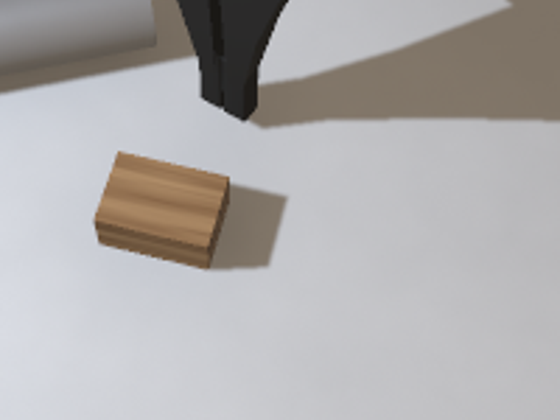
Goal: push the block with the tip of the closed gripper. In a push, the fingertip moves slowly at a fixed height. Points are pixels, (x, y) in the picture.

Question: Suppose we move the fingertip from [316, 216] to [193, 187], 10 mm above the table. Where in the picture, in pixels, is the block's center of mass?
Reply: [163, 210]

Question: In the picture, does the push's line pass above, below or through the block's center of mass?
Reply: Above it

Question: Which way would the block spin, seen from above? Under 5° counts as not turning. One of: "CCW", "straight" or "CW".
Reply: CCW
